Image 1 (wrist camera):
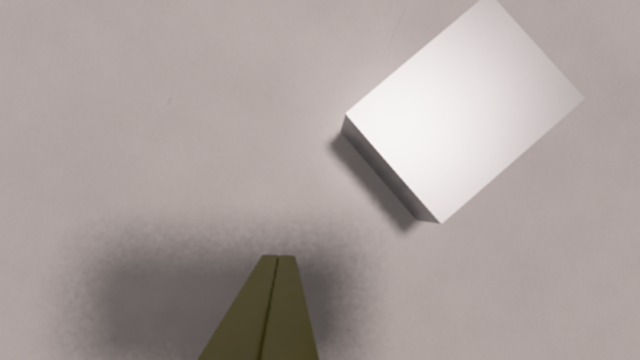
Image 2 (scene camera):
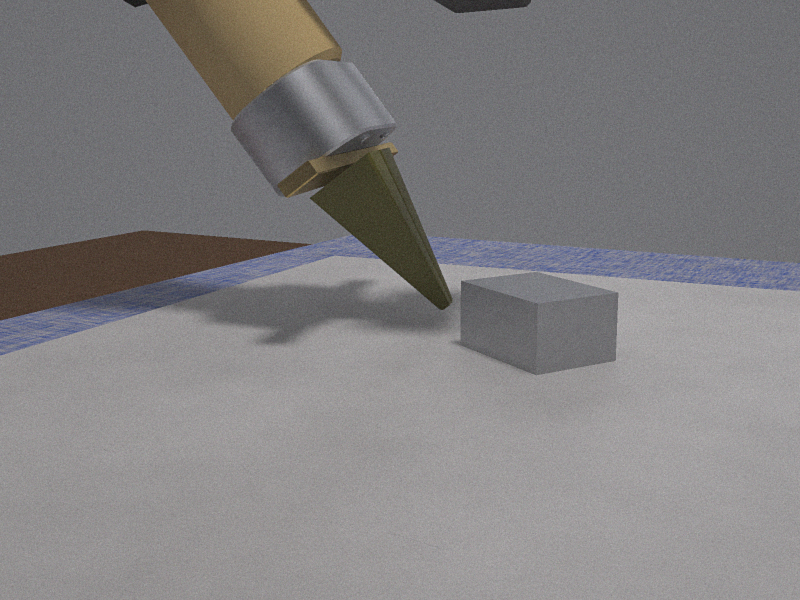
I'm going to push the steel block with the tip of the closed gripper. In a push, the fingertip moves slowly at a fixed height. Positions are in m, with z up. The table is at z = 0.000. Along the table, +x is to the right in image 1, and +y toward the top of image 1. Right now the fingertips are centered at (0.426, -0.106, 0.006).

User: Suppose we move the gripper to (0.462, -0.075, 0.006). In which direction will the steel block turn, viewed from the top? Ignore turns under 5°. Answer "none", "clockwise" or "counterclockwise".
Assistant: none
